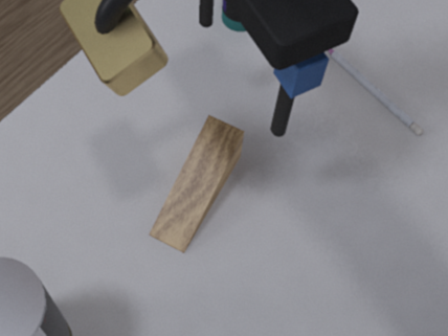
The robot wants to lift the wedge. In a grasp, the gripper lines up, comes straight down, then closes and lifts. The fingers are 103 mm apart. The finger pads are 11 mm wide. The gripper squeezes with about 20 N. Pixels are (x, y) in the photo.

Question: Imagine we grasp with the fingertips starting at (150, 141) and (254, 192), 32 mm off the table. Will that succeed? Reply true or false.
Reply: false
